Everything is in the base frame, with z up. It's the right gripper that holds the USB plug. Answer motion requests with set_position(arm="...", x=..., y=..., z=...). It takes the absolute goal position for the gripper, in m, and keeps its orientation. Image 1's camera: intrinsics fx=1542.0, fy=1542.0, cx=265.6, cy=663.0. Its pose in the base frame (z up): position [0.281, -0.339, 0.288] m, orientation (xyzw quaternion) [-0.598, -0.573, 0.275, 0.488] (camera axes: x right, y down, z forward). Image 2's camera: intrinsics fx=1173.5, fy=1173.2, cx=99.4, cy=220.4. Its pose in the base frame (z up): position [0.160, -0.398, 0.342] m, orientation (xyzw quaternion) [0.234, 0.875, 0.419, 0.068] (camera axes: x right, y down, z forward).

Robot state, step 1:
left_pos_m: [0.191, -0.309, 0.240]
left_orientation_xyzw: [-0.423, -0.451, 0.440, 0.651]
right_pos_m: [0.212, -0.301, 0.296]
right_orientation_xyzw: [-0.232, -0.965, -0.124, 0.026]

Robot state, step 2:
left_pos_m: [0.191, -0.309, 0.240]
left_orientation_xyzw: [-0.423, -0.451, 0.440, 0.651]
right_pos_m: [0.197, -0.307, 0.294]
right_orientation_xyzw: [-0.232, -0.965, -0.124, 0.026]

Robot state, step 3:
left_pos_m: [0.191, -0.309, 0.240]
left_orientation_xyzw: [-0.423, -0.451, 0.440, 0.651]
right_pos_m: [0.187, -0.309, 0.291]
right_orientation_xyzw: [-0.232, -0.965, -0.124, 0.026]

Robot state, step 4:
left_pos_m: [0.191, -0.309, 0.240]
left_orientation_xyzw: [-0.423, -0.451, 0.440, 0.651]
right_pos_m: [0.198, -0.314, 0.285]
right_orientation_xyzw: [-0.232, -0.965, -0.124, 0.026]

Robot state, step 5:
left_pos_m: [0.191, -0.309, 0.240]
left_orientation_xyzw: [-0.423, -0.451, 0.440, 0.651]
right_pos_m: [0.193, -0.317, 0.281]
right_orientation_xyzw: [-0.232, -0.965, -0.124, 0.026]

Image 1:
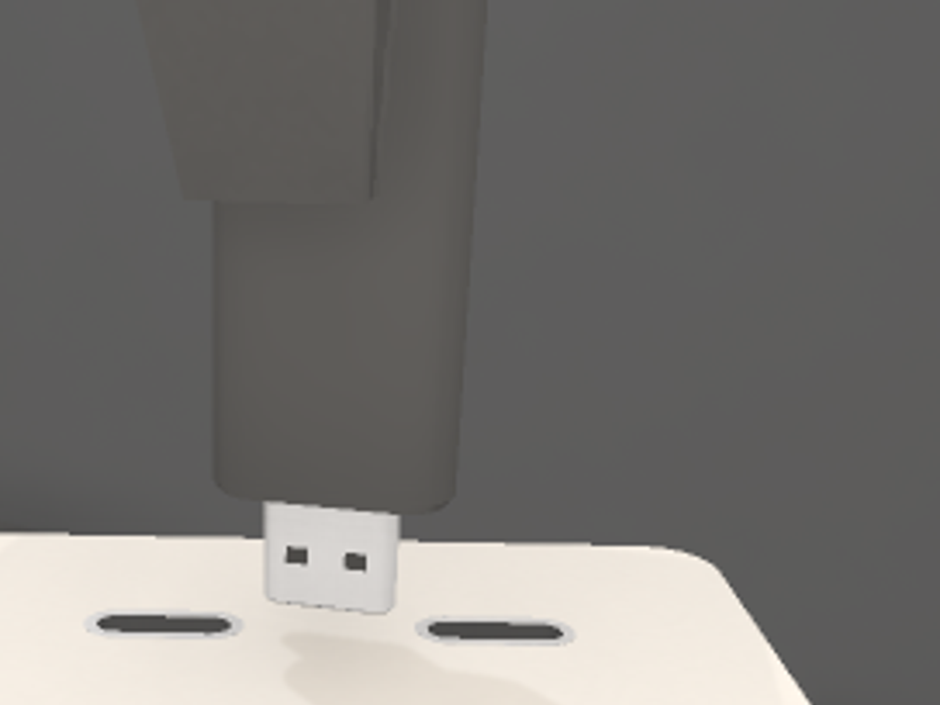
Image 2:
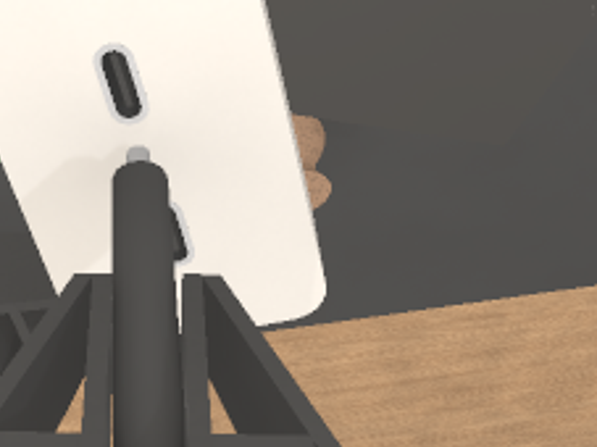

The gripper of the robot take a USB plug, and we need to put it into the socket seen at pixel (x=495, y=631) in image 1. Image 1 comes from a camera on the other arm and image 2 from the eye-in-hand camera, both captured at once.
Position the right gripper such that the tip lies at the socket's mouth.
set_position(arm="right", x=0.194, y=-0.306, z=0.281)

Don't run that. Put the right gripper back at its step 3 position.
set_position(arm="right", x=0.187, y=-0.309, z=0.291)
